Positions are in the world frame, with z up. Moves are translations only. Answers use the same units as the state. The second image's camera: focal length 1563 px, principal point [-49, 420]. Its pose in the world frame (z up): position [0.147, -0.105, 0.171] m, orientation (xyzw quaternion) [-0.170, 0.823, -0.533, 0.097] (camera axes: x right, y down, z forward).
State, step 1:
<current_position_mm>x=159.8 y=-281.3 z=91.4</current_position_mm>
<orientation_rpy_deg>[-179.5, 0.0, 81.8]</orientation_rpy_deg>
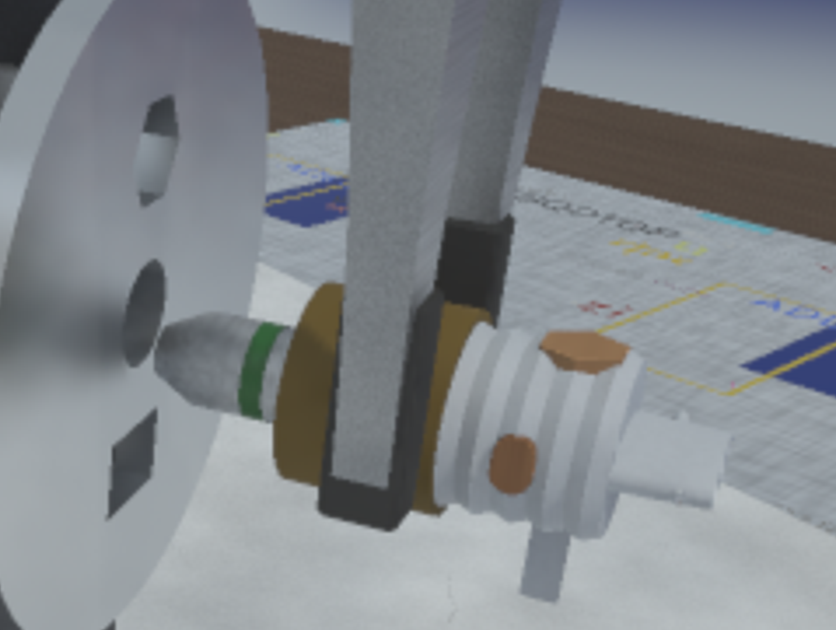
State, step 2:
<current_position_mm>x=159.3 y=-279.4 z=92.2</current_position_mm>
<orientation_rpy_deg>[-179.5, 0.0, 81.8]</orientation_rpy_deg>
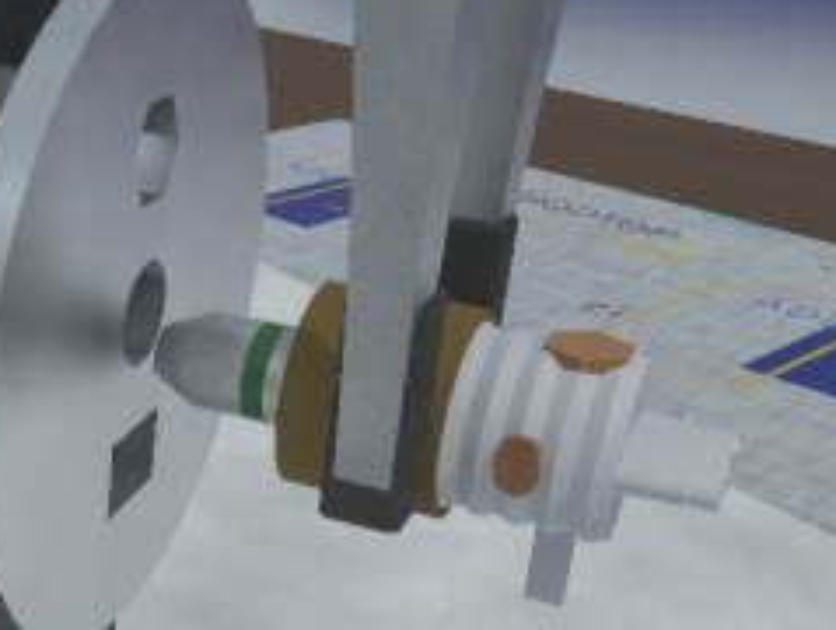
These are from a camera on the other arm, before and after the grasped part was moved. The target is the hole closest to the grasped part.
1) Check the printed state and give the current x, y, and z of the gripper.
x=159.3 y=-279.4 z=92.2
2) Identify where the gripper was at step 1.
x=159.8 y=-281.3 z=91.4
